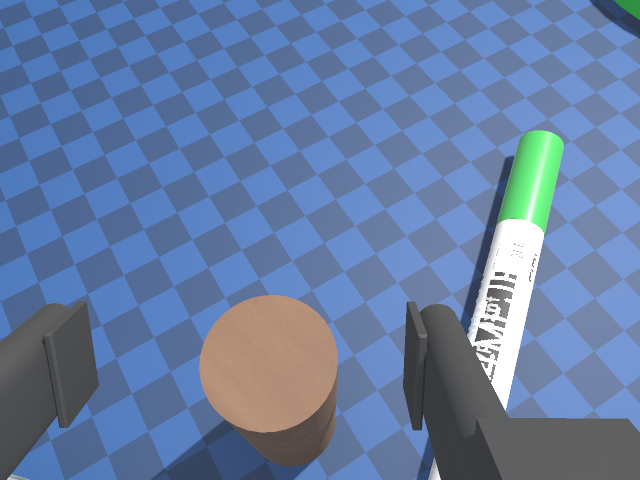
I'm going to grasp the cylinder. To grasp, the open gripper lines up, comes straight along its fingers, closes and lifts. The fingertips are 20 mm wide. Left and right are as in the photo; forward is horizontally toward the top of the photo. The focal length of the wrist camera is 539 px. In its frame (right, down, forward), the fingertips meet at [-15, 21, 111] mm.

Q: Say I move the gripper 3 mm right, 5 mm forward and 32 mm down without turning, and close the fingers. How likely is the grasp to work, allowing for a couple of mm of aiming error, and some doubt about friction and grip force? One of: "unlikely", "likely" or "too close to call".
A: likely
